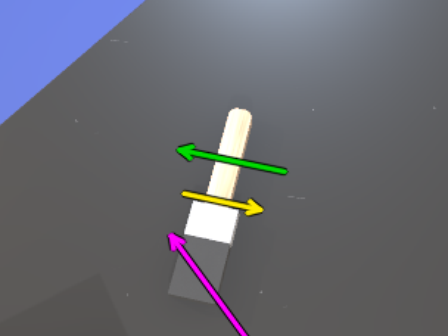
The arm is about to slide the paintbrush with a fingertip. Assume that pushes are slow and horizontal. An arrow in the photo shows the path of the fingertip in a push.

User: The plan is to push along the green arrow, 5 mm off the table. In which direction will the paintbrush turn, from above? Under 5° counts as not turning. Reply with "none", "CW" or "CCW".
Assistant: CCW
